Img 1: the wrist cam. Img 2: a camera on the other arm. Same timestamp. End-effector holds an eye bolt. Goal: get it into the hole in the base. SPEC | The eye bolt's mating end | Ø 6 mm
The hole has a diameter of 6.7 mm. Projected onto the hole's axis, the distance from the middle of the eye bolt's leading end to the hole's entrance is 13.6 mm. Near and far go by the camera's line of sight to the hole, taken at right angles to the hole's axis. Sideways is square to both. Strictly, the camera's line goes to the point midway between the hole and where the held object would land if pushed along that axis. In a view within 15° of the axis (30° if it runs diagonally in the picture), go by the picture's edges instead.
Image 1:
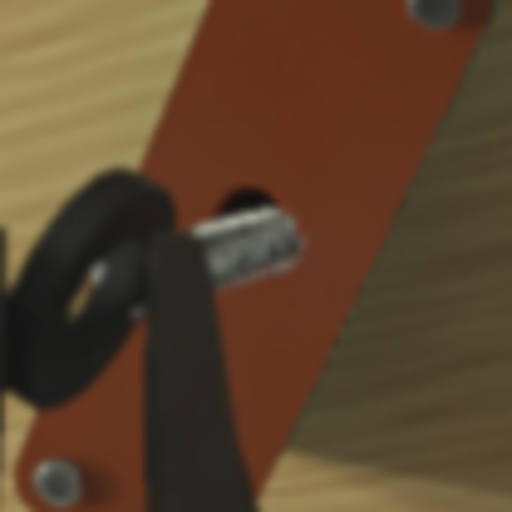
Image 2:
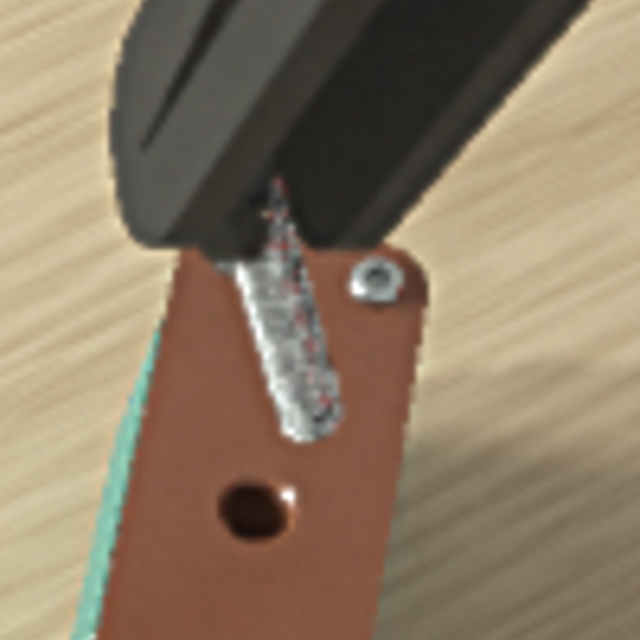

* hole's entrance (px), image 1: (251, 220)
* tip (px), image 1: (275, 240)
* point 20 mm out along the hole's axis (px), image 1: (224, 279)
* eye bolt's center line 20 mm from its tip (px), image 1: (189, 263)
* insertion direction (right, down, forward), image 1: [0.20, -0.33, 0.92]
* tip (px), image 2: (312, 417)
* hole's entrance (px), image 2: (257, 509)
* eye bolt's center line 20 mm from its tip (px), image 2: (276, 287)
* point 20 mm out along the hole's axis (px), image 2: (285, 407)
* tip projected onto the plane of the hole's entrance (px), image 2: (292, 485)
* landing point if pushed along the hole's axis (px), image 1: (290, 203)
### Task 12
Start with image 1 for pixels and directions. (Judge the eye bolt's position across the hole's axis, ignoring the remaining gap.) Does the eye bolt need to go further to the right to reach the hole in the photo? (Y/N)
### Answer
N
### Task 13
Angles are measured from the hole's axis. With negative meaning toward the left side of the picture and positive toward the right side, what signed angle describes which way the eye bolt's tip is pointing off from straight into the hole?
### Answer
+18°
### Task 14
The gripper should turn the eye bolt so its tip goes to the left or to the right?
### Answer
So the tip goes to the left.
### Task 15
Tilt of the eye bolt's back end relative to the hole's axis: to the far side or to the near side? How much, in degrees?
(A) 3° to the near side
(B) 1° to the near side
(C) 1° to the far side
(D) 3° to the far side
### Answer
A
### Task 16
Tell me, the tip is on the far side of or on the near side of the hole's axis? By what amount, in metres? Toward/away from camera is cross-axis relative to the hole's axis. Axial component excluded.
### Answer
0.0034 m to the near side
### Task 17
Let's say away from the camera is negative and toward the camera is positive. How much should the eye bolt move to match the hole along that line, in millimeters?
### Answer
-3.4 mm
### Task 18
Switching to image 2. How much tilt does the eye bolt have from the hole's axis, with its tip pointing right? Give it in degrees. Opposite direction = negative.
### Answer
18
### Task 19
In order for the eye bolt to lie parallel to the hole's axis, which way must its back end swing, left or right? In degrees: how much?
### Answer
18° right
